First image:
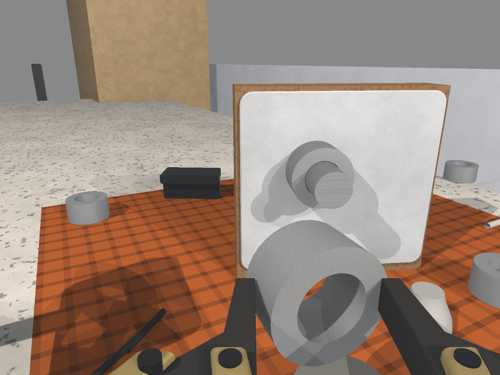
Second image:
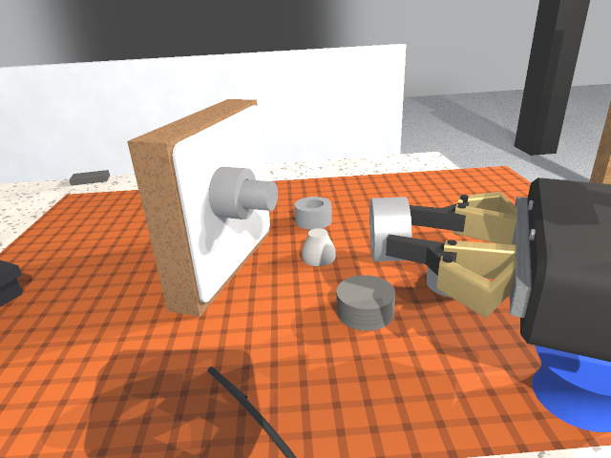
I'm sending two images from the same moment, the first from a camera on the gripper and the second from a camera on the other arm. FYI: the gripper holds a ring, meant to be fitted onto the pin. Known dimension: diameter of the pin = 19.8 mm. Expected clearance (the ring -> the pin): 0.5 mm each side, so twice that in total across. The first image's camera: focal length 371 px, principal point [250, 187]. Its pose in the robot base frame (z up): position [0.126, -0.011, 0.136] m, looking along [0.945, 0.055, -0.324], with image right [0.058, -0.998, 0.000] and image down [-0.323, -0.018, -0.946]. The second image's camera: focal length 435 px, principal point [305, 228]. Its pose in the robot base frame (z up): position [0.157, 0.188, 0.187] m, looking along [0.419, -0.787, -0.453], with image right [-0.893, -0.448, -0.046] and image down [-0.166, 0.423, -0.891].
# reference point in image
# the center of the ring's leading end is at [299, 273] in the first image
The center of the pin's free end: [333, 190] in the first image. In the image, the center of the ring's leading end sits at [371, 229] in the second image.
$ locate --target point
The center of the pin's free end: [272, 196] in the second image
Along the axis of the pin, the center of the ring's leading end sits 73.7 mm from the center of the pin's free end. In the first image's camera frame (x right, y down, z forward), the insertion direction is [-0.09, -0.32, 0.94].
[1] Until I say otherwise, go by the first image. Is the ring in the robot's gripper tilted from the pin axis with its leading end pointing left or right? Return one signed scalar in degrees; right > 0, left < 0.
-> -14.8

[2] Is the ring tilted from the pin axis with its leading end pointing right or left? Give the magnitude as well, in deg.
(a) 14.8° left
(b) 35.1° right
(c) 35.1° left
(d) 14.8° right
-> a

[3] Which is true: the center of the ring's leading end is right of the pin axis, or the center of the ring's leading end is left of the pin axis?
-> Left

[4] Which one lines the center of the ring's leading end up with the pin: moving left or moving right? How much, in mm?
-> 34.1 mm right

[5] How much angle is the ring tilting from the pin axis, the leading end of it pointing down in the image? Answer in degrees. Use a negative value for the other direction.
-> 1.3
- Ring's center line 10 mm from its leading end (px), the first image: [315, 290]
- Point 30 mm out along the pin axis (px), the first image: [355, 213]
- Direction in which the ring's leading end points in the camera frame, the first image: [-0.34, -0.28, 0.90]
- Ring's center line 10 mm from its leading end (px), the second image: [389, 229]
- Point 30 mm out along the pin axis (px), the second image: [314, 199]
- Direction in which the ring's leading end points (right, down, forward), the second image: [-1.00, 0.04, 0.08]
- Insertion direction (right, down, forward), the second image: [-0.95, -0.10, 0.30]
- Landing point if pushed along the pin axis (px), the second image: [251, 217]
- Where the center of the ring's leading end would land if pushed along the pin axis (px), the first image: [266, 192]

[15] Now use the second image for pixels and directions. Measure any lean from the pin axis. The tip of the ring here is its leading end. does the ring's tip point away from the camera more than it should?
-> no

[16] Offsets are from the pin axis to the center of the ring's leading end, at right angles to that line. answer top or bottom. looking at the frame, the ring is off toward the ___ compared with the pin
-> bottom

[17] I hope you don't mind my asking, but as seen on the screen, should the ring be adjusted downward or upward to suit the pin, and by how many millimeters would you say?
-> Upward, 14.8 mm
